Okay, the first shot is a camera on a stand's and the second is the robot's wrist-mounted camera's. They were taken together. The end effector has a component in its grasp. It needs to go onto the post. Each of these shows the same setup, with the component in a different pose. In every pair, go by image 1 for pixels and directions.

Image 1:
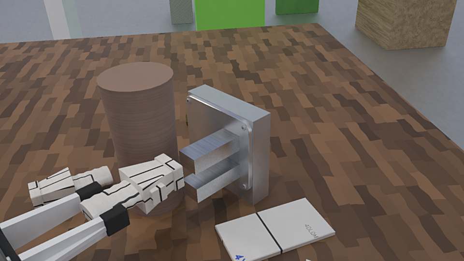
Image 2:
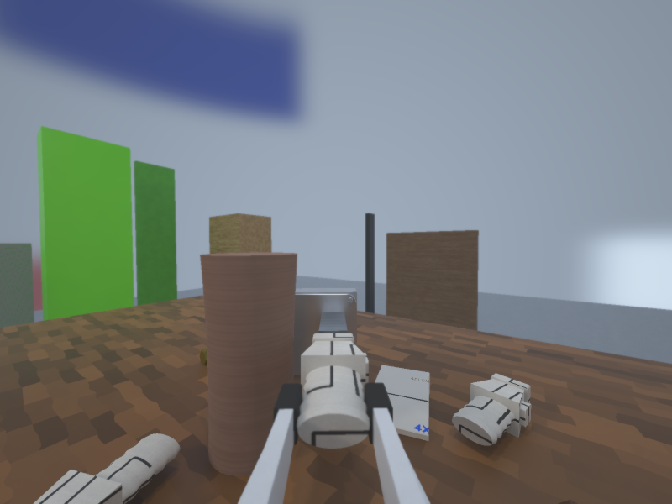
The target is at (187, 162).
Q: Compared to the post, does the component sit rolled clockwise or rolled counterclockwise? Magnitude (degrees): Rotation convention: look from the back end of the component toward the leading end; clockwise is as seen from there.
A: 0°

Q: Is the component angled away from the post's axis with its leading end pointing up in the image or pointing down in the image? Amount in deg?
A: 0°

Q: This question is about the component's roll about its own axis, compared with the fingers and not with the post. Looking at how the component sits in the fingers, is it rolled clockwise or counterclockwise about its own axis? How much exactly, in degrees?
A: 0°

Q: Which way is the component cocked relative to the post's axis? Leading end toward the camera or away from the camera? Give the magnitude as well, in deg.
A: 0°

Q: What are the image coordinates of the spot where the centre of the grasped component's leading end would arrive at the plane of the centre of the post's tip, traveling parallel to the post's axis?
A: (187, 162)

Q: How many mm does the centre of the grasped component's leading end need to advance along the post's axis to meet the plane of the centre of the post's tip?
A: 13.1 mm

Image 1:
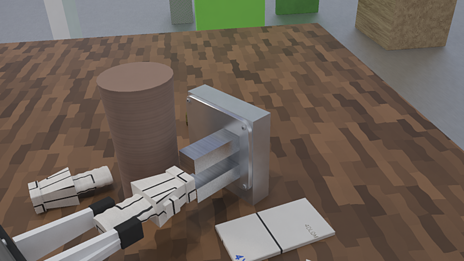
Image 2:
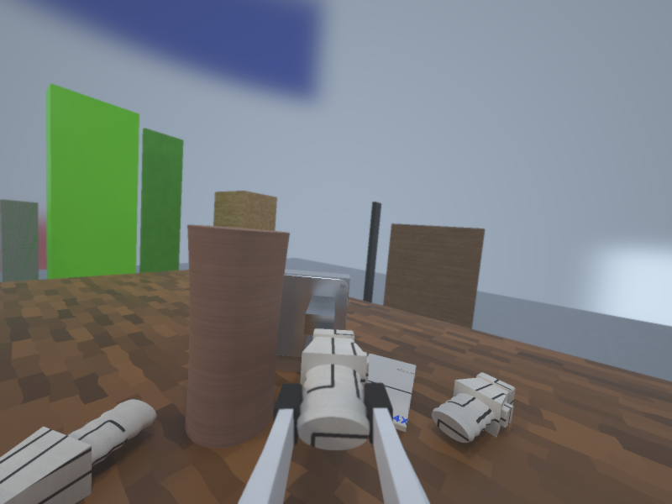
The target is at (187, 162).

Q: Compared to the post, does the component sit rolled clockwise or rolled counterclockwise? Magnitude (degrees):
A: Counterclockwise, 1°

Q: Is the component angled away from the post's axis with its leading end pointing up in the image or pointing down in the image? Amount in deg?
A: 0°

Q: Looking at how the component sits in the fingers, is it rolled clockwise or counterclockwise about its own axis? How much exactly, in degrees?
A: Clockwise, 4°

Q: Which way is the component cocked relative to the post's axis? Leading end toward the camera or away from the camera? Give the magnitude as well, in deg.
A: Away, 1°

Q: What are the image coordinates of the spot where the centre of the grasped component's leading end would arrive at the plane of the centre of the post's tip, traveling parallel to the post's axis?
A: (195, 175)

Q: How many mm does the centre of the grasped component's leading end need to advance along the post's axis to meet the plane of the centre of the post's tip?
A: 10.5 mm
